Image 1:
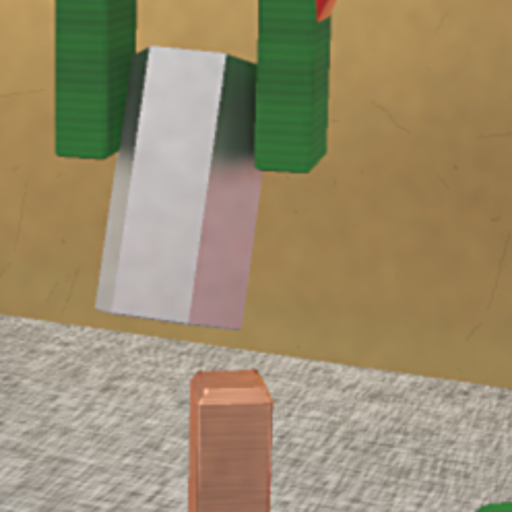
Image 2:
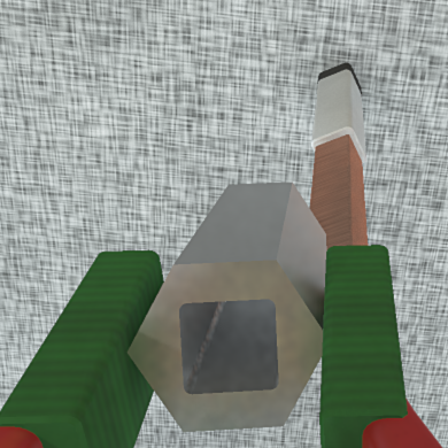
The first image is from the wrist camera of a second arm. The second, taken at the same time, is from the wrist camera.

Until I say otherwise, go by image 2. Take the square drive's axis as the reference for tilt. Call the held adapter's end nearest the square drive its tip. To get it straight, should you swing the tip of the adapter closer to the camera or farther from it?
closer

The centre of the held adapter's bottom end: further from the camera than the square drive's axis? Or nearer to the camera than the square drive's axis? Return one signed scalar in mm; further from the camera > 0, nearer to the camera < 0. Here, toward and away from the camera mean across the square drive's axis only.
-13.9

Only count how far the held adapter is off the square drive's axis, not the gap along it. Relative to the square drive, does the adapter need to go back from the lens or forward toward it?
Back from the lens, 13.9 mm.

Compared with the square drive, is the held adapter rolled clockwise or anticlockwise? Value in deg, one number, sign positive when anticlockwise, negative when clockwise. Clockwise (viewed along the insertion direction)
-22

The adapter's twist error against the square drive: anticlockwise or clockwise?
The twist error is clockwise.

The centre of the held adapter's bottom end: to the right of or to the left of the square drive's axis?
left
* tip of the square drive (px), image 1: (231, 379)
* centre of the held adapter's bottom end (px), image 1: (167, 320)
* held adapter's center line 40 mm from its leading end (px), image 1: (197, 103)
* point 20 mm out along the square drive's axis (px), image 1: (233, 264)
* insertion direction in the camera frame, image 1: [-0.02, 0.98, 0.19]
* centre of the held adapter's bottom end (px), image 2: (263, 236)
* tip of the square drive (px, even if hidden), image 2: (337, 281)
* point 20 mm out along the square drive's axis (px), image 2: (336, 346)
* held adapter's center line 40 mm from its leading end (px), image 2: (237, 320)
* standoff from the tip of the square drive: 4.0 mm
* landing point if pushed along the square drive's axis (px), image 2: (265, 225)
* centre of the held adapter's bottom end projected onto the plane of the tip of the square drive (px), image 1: (166, 341)
